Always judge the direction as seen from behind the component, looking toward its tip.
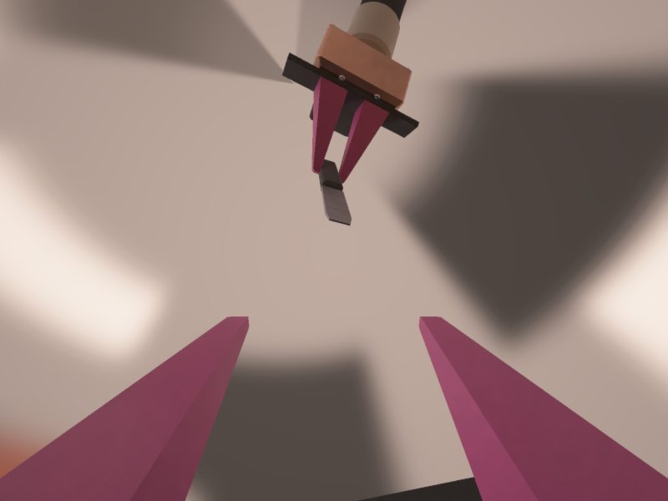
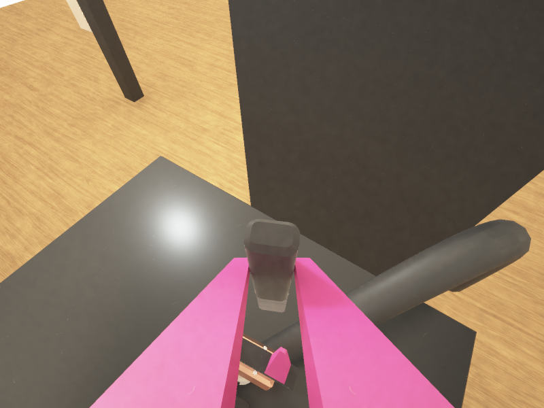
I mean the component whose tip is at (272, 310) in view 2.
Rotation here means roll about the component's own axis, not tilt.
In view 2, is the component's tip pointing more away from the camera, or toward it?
Away
